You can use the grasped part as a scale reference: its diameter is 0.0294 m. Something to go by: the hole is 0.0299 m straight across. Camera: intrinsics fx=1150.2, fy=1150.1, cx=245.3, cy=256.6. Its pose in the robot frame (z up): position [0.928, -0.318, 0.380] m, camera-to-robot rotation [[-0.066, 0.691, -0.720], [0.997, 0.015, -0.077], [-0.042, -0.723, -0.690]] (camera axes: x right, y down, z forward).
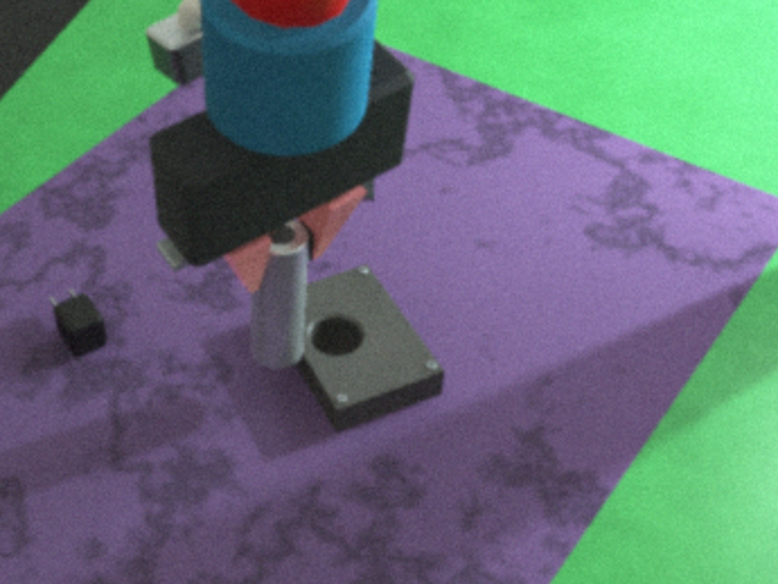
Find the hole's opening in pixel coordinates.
(335, 334)
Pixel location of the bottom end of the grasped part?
(276, 349)
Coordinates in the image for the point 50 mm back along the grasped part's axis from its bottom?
(278, 284)
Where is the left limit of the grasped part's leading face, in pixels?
(250, 348)
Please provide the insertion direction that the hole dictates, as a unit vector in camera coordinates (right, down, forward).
[0.04, 0.72, 0.69]
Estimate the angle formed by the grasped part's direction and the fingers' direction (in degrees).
10 degrees
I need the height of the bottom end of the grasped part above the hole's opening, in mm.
7.7 mm
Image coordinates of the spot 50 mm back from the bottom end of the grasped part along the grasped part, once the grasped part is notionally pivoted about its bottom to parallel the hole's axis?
(274, 286)
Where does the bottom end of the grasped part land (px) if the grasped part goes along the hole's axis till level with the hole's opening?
(276, 358)
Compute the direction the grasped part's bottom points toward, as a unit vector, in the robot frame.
[0.03, -0.04, -1.00]
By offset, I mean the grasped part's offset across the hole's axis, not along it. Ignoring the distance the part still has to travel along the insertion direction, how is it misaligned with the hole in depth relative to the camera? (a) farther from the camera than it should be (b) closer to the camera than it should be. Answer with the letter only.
b
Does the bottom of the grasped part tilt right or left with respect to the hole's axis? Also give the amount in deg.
left, 2 degrees
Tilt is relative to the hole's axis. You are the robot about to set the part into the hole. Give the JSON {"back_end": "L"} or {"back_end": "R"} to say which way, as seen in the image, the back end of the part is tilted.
{"back_end": "R"}
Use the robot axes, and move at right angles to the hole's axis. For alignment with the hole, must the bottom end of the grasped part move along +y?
yes
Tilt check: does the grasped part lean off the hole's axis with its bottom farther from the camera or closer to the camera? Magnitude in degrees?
closer, 2 degrees
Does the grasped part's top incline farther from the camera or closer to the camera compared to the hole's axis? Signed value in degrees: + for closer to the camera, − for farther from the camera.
-2
